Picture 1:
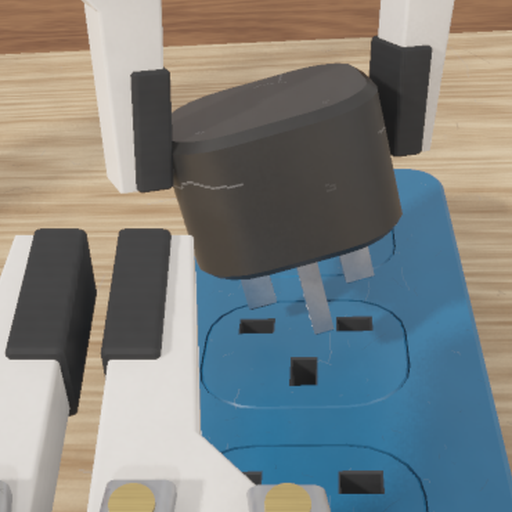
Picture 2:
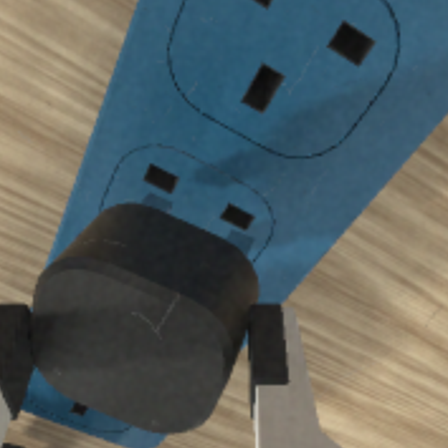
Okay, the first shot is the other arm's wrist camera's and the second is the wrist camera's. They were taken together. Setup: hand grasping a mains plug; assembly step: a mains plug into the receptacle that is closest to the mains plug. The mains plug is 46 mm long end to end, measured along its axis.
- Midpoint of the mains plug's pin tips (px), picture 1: (316, 309)
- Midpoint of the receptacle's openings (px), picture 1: (304, 349)
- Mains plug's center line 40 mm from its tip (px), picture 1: (270, 129)
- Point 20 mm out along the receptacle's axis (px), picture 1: (300, 271)
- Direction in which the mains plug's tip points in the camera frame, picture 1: [0.26, 0.87, 0.43]
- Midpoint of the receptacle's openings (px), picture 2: (185, 224)
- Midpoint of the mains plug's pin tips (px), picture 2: (190, 251)
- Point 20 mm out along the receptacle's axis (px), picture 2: (171, 272)
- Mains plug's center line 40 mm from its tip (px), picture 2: (134, 342)
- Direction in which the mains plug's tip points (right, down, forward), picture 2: [0.23, -0.60, 0.76]
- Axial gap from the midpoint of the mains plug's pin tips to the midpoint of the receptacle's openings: 10.3 mm
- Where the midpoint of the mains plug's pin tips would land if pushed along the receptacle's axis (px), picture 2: (196, 228)
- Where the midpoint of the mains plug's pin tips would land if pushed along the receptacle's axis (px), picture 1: (318, 348)

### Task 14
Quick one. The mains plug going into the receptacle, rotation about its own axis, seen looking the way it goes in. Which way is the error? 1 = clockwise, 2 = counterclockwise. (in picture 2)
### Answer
2

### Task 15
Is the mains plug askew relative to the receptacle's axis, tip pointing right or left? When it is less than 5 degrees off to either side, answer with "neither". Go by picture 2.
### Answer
Right

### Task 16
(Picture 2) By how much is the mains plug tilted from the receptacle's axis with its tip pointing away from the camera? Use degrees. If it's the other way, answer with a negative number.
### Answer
8

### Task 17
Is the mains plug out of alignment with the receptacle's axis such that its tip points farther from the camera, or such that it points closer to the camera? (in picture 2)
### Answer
Farther

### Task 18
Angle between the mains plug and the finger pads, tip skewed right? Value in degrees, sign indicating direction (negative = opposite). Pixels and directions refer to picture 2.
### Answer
13

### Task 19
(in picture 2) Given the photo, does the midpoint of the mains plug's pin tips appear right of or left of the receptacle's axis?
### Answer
Right

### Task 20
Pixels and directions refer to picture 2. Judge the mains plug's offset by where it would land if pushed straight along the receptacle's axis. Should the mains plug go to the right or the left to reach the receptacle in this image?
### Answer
The left
